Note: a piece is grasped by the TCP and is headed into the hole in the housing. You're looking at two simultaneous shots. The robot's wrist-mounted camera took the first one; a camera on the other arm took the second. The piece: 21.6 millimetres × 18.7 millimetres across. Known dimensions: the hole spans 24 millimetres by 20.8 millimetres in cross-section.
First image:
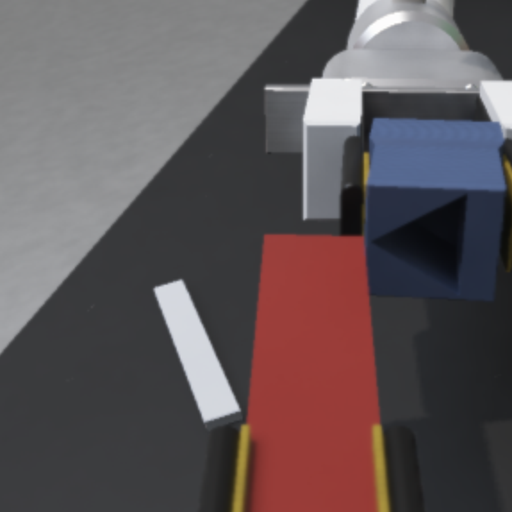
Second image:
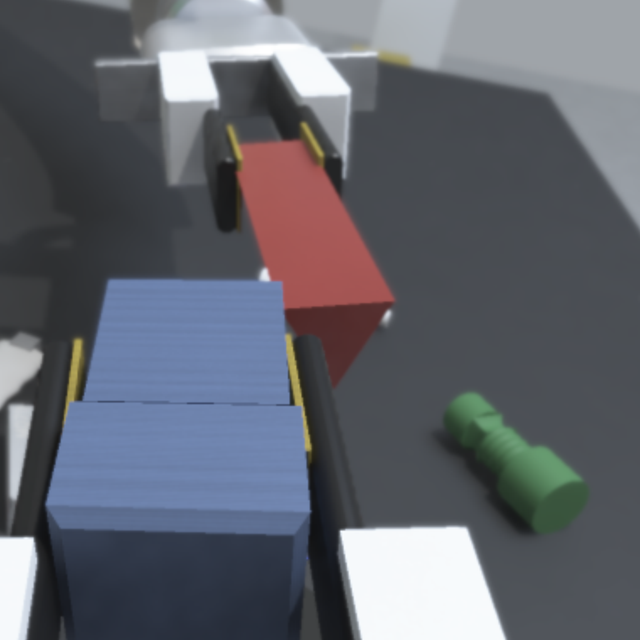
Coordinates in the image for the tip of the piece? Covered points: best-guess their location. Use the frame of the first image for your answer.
(313, 261)
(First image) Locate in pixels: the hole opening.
(431, 244)
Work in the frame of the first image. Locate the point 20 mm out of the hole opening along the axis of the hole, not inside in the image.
(431, 278)
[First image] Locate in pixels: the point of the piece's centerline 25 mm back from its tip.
(313, 319)
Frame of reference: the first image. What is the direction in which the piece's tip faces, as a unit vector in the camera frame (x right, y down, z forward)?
[0.00, -0.58, 0.81]
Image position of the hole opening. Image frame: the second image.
(196, 339)
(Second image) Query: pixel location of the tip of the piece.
(336, 334)
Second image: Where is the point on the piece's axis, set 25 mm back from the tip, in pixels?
(312, 274)
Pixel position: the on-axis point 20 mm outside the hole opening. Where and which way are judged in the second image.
(200, 278)
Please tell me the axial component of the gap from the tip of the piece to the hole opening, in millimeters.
6
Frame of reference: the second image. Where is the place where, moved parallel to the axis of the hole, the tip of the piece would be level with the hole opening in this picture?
(338, 354)
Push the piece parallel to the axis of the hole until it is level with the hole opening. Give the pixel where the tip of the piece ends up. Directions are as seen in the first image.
(316, 251)
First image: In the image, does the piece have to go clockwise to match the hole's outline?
No.
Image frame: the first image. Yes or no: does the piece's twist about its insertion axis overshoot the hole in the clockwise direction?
Yes
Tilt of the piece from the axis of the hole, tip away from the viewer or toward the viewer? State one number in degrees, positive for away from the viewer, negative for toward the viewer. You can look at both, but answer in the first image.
-6
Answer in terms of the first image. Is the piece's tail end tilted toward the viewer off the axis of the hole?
no
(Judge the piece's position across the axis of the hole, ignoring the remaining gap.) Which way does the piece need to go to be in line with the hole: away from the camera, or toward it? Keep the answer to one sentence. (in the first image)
It needs to go toward the camera.
